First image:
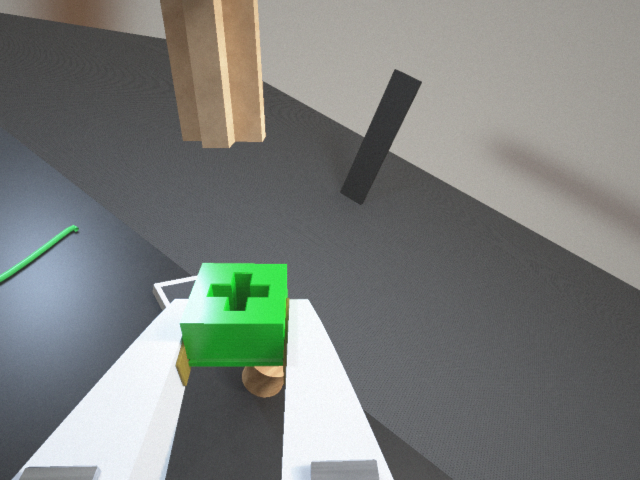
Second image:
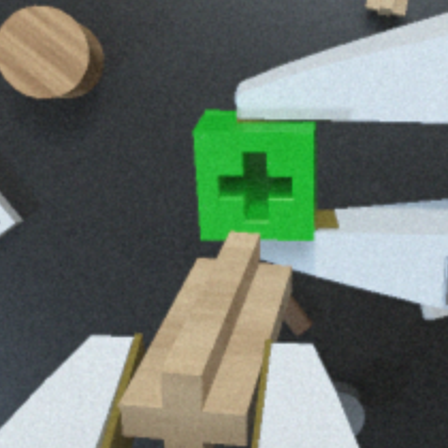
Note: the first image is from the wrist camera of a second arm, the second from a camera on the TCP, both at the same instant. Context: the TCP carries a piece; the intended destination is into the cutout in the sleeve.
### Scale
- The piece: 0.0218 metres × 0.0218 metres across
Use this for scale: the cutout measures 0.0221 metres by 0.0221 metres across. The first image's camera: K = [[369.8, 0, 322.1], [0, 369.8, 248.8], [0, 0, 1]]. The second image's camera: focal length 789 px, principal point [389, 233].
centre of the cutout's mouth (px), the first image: [239, 290]
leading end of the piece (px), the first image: [225, 138]
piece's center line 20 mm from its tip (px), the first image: [216, 59]
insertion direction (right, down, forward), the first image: [-0.05, 0.84, 0.55]
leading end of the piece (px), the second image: [245, 274]
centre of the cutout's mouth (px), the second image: [255, 187]
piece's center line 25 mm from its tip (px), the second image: [220, 333]
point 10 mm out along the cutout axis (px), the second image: [251, 200]
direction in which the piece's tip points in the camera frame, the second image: [0.04, -0.44, 0.90]
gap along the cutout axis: 5.88 cm
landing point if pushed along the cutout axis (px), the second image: [269, 184]
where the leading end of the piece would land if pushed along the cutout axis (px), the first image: [240, 297]

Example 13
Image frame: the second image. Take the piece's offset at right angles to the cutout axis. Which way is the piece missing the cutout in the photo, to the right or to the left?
It's missing it to the right.

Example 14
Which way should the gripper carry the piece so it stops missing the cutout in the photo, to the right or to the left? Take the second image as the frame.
It should carry it to the left.

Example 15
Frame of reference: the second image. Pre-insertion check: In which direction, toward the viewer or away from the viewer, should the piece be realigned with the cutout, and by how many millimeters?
Away from the viewer, 2.2 mm

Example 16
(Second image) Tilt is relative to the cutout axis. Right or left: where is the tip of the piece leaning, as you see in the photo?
right

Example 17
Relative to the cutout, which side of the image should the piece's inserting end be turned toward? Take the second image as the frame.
Left

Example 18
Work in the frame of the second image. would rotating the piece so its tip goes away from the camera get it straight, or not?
yes

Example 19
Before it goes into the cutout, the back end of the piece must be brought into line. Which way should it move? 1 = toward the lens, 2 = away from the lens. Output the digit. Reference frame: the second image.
1

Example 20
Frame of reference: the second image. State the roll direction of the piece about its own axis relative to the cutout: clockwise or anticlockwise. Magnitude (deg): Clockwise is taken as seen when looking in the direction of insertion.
3° clockwise

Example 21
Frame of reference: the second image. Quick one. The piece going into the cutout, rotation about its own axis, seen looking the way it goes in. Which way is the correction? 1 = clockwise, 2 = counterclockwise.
2

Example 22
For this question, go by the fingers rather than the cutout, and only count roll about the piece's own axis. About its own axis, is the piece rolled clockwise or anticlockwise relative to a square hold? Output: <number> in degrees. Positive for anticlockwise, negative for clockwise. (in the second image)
0

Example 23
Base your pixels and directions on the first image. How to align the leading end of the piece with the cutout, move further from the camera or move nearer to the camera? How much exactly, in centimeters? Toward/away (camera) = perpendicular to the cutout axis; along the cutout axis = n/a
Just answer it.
0.42 cm further

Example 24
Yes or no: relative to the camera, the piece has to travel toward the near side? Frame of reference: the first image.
No
